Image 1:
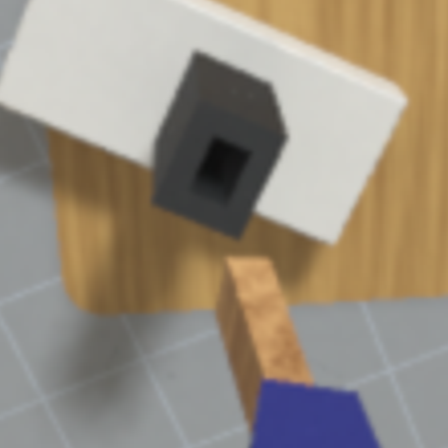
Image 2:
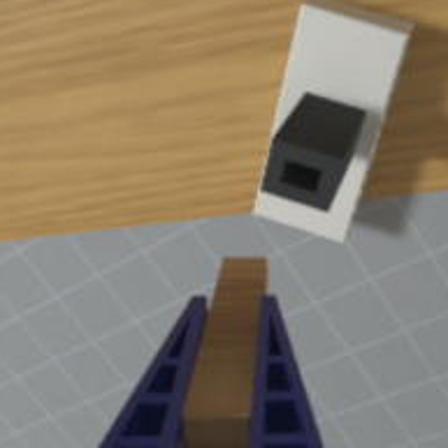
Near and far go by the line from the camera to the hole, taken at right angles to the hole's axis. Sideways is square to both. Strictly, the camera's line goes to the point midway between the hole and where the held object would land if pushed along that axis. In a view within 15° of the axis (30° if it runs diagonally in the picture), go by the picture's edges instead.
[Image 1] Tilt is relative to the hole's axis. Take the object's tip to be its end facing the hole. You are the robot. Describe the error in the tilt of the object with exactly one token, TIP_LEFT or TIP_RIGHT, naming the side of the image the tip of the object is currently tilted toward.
TIP_LEFT
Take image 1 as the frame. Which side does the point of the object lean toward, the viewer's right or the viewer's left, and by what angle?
The viewer's left, 6°
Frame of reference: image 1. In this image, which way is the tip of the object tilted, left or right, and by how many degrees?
Left, 6 degrees
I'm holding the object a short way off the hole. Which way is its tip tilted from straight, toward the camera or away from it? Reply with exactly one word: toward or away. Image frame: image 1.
toward
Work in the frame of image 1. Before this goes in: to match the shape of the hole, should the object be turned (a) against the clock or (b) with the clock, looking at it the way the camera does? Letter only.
b
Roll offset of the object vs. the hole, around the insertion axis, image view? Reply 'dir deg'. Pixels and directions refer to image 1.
ccw 16
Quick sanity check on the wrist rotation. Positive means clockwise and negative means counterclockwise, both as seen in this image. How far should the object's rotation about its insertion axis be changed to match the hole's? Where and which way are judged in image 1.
16°
